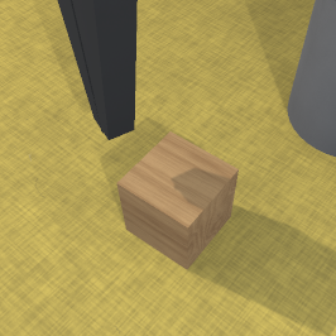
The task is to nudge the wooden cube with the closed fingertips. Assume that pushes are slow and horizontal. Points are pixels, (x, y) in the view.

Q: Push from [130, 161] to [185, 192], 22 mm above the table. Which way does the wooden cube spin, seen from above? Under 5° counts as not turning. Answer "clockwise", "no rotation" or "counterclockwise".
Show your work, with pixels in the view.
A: In the view, it goes mostly right.
The center of mass is at [178, 201].
The push's line passes above the center of mass.
Pushing right, above the center of mass, turns it clockwise.
Answer: clockwise
